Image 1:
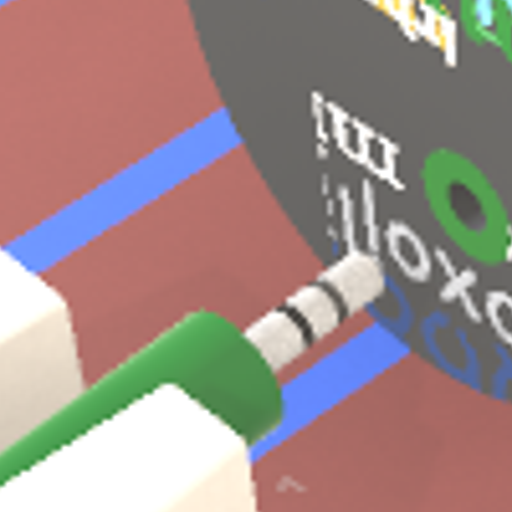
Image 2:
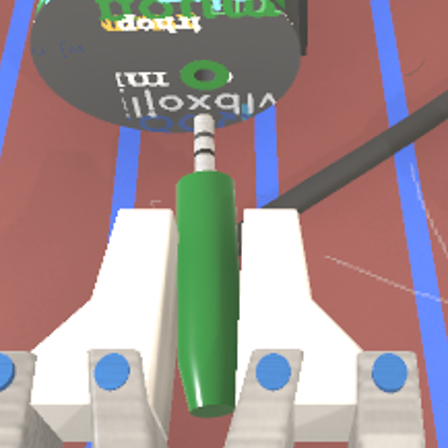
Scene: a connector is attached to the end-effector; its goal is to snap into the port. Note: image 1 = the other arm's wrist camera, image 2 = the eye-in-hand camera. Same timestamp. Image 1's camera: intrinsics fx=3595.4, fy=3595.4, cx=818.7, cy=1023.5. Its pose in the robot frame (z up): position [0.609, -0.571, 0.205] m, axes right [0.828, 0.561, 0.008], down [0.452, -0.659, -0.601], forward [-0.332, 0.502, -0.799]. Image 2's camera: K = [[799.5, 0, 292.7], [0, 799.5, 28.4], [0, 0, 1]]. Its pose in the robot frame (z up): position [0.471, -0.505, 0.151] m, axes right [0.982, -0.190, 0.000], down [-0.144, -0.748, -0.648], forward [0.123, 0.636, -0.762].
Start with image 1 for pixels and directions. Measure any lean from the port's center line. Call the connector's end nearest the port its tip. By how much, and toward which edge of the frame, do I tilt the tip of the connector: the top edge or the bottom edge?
2.6° toward the bottom edge
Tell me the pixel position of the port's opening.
(467, 207)
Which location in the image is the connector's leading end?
(370, 269)
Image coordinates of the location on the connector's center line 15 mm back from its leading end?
(223, 379)
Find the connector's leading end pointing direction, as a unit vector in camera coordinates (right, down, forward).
[0.63, -0.61, 0.47]
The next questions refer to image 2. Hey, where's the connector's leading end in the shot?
(203, 117)
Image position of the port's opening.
(204, 75)
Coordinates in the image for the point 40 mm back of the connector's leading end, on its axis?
(210, 339)
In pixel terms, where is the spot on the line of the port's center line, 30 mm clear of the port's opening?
(198, 220)
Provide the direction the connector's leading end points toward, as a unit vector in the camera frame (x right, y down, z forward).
[-0.10, -0.76, 0.65]
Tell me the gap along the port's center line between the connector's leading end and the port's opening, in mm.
9.7 mm
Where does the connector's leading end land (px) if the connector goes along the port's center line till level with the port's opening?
(205, 74)
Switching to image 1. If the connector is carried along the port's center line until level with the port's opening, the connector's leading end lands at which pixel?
(467, 205)
